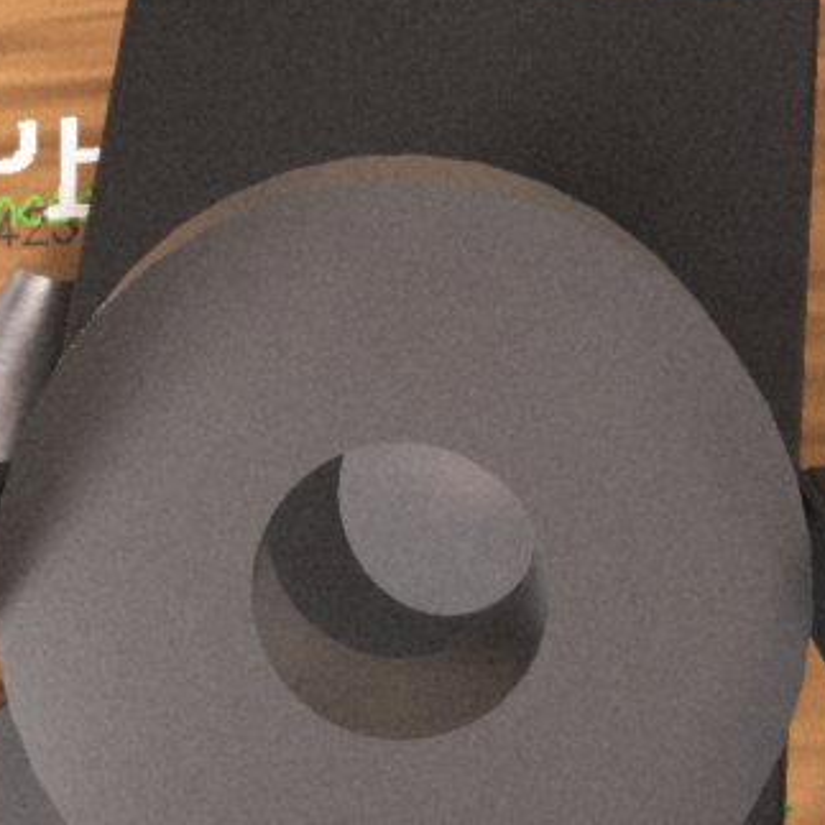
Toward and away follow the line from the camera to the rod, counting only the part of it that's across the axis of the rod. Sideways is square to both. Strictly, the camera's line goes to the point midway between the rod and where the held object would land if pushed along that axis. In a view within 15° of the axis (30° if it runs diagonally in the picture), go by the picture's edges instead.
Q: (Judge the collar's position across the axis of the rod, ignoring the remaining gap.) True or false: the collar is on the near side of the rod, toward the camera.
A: True
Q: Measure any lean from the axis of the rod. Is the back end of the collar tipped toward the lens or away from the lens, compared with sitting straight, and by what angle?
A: Away from the lens, 7°
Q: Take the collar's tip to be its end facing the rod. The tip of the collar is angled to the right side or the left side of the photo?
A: It is angled to the left side.
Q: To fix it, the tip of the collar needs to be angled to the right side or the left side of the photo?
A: It needs to be angled to the right side.
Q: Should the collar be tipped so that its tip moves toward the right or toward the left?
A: Its tip should move toward the right.
